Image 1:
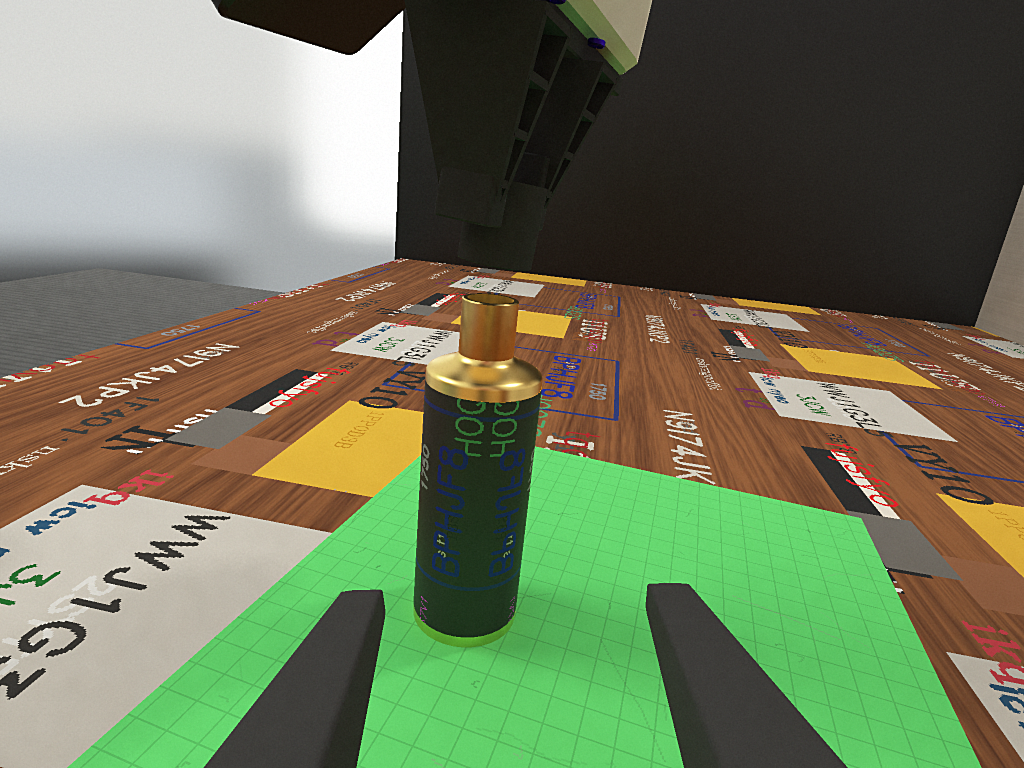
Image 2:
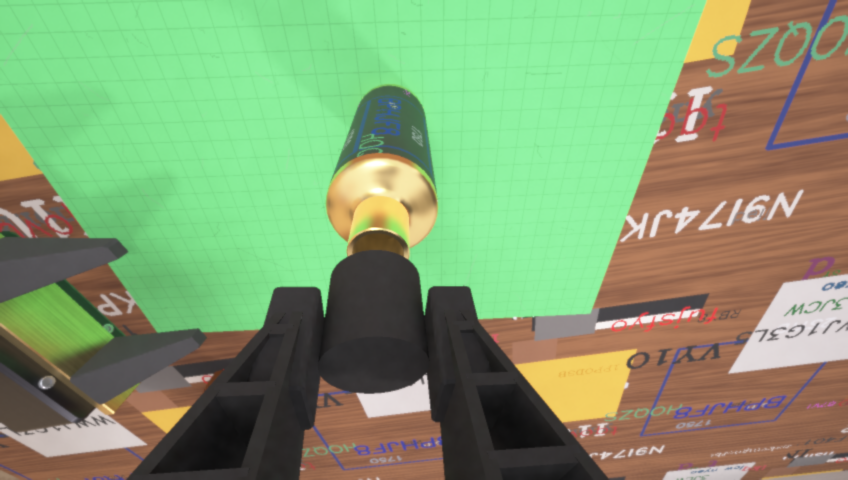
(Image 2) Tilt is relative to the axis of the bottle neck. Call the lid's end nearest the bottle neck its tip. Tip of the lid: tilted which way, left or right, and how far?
4° to the left
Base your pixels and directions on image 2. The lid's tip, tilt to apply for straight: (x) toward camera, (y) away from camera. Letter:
y
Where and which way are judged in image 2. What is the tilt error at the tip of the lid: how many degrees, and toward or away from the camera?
5° toward the camera
